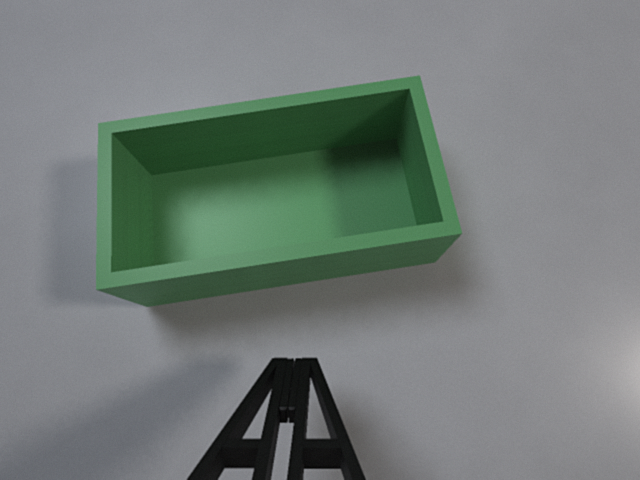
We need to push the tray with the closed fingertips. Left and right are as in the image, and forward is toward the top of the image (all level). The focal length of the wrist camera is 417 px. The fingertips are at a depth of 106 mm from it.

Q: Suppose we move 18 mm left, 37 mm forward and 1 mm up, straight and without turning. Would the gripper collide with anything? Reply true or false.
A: true

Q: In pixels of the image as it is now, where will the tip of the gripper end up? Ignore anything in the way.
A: (232, 227)

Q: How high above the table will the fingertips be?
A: 26 mm
